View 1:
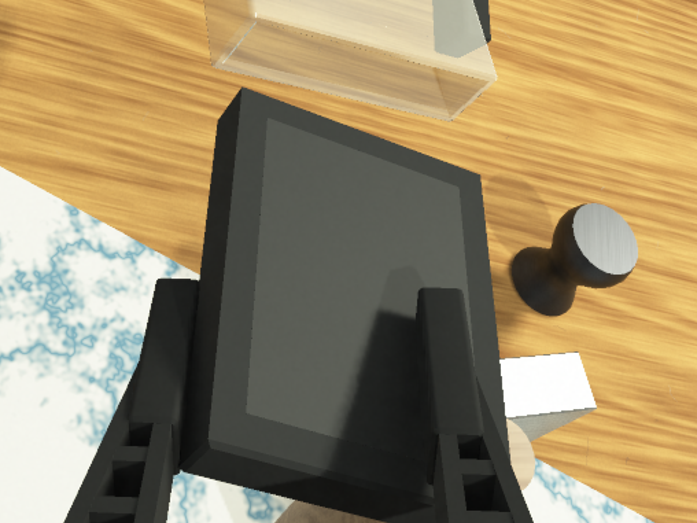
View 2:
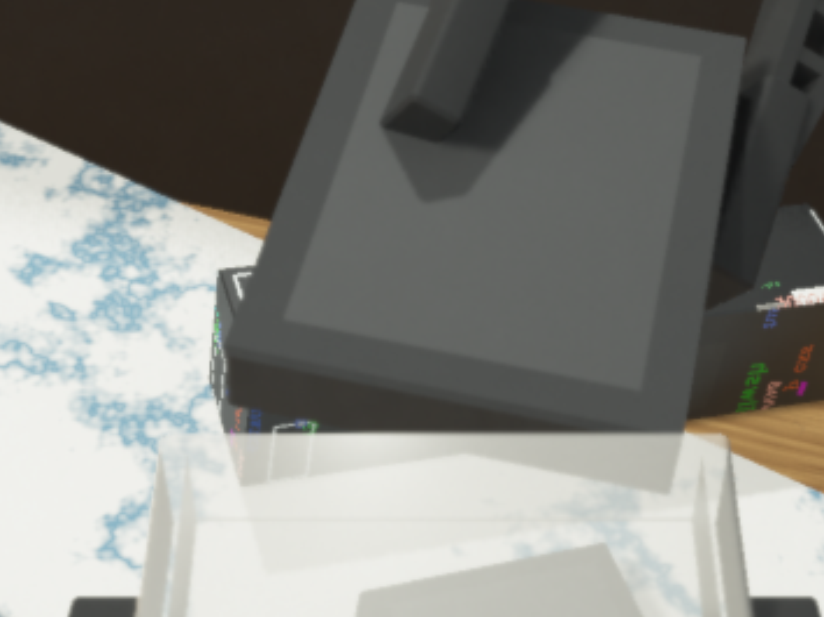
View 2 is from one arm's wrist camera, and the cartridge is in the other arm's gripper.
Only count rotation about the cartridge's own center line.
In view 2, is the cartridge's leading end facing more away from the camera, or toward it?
toward
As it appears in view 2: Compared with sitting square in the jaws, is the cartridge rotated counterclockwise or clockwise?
counterclockwise
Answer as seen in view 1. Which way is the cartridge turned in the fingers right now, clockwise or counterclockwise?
clockwise
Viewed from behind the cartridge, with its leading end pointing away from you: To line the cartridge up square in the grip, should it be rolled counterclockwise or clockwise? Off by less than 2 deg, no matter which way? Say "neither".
counterclockwise
